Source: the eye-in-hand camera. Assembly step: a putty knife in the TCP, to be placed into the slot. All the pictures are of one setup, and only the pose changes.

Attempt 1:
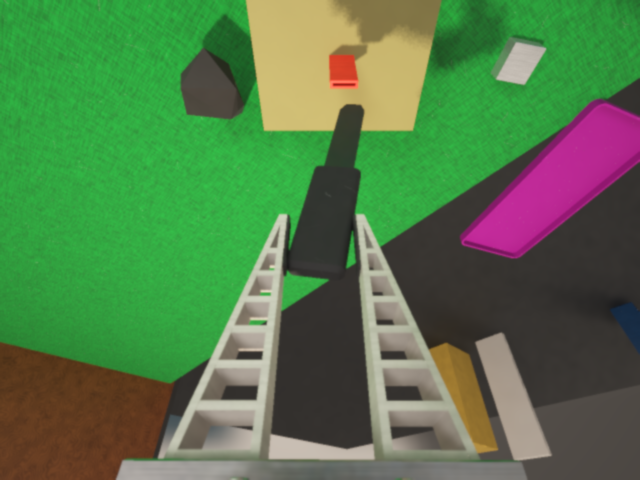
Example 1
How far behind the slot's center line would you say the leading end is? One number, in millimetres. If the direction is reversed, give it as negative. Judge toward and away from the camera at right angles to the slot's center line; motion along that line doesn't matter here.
+1
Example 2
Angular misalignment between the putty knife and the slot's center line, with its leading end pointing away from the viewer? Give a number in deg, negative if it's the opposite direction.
0
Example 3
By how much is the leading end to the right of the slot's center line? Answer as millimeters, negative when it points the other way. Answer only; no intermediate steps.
+5
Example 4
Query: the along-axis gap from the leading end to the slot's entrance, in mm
30 mm

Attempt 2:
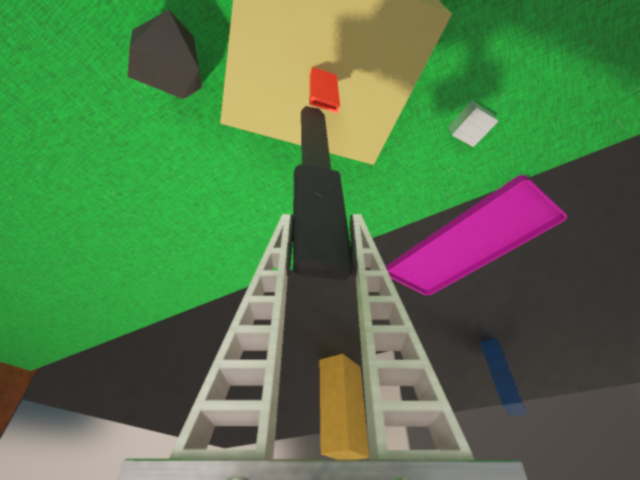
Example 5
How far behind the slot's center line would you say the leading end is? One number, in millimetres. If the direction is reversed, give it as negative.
+1
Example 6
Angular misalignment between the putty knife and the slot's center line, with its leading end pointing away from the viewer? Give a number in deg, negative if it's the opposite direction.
-1
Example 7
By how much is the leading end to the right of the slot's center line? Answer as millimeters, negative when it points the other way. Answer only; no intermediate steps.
-8
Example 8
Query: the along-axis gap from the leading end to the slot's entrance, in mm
1 mm

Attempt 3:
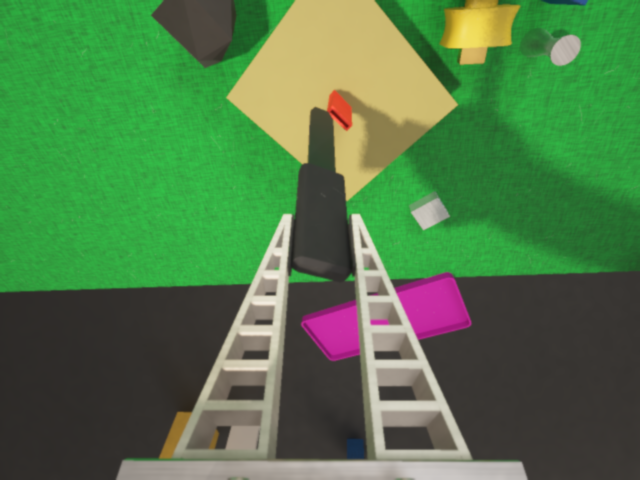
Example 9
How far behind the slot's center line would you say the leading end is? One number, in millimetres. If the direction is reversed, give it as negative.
-8
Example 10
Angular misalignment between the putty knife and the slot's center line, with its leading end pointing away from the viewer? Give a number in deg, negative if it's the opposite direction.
-11
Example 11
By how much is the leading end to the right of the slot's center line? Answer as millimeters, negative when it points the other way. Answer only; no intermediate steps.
-13
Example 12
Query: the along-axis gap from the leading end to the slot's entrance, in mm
10 mm

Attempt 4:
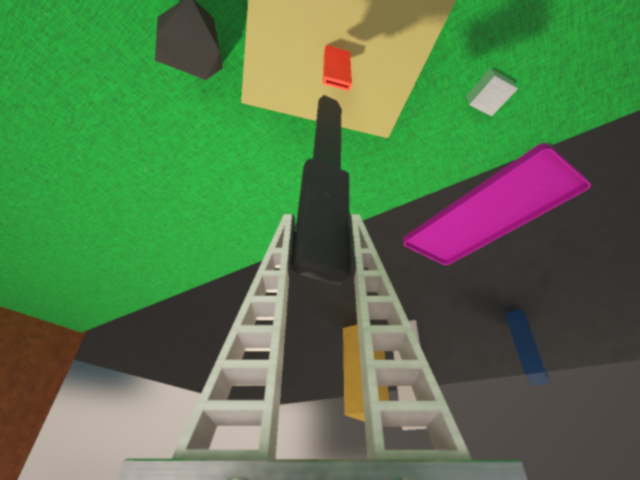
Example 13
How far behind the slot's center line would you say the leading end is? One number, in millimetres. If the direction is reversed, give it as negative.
-4
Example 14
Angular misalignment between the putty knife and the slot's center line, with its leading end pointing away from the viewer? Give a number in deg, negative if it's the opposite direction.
+1
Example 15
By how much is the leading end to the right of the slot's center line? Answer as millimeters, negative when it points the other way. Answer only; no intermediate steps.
-5
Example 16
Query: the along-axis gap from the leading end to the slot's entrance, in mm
24 mm

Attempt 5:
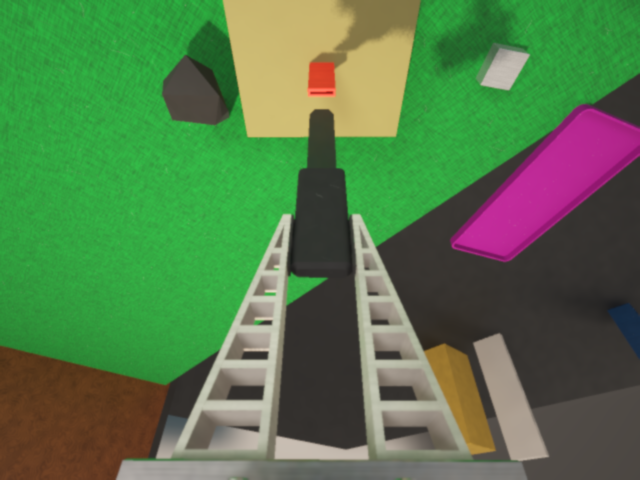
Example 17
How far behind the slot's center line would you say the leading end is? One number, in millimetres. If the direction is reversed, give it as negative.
0
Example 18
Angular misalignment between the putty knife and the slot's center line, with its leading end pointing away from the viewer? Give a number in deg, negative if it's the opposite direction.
0
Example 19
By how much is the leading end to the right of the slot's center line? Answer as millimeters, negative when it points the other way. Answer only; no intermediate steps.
0
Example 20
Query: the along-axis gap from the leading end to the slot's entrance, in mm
24 mm

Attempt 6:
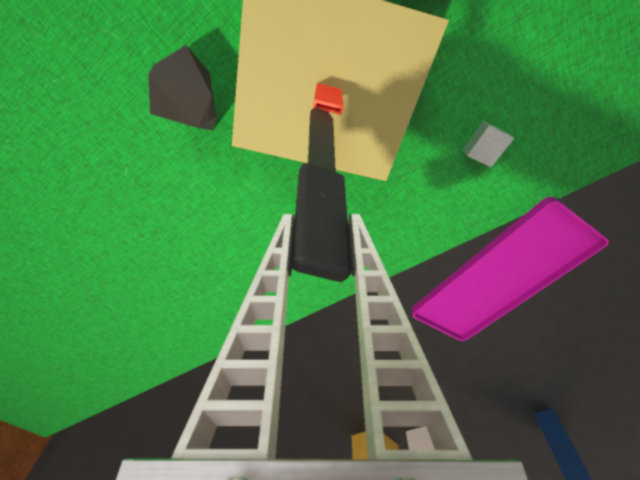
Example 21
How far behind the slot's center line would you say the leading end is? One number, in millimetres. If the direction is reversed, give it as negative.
+1
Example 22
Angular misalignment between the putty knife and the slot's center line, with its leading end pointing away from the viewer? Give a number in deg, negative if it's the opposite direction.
-11
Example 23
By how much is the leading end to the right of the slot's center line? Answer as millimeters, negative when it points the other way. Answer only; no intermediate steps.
-4
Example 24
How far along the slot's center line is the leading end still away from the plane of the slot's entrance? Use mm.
Hard to tell when looking along the axis: probably 0 to 20 mm. A side view would help.

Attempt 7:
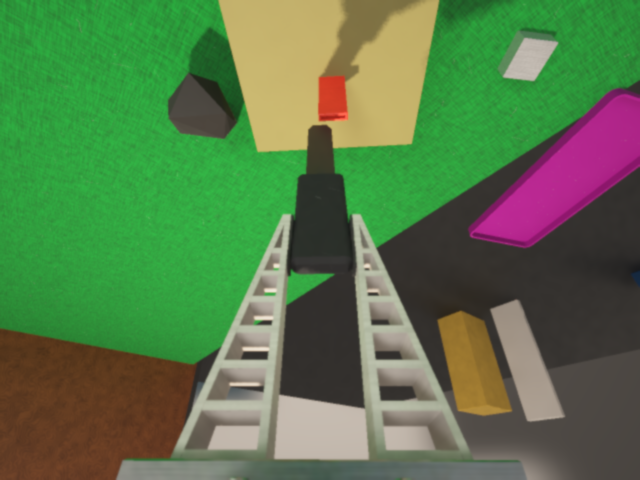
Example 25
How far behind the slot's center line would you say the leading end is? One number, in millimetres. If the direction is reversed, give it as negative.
+4
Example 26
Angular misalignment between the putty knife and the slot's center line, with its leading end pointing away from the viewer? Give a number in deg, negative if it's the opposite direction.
+11
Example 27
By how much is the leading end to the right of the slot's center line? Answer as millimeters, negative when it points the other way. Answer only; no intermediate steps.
-9
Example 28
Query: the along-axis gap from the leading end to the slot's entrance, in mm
2 mm

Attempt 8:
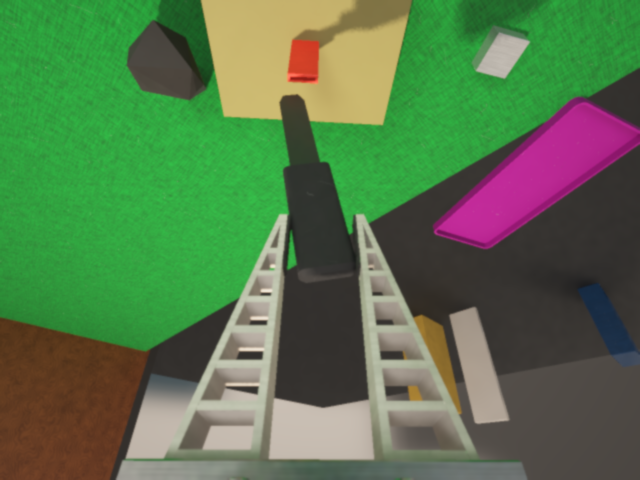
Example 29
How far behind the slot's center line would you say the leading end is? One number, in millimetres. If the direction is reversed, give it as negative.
+5
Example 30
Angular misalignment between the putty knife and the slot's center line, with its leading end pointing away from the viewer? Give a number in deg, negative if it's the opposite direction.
+2
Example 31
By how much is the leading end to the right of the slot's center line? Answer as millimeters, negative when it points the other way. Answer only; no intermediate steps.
-7
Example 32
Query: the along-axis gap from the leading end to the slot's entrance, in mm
13 mm
